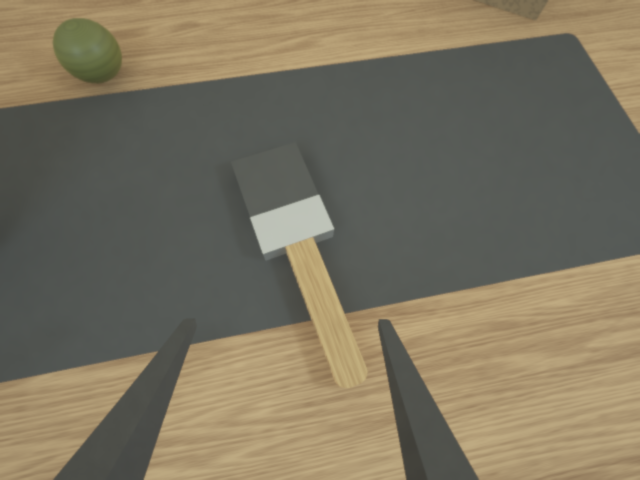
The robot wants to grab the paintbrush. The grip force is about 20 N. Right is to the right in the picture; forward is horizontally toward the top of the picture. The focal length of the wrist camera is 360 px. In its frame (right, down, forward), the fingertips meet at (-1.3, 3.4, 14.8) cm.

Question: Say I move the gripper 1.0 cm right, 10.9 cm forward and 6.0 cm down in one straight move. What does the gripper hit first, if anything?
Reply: The paintbrush
